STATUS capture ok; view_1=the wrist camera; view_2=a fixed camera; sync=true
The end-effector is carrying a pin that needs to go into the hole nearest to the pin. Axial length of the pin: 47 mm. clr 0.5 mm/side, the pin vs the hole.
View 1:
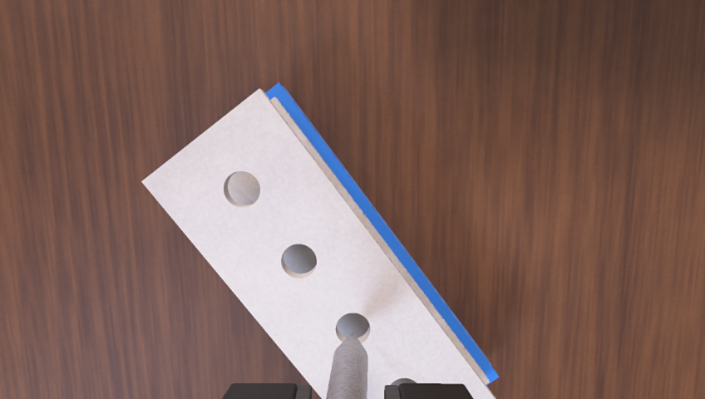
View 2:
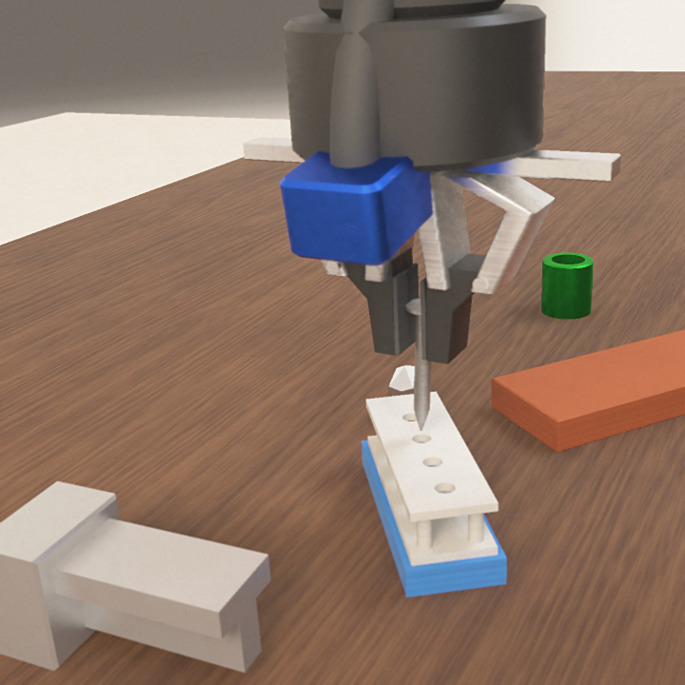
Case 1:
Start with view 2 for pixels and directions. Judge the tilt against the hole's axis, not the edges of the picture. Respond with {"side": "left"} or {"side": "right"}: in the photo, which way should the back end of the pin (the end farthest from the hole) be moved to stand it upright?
{"side": "left"}
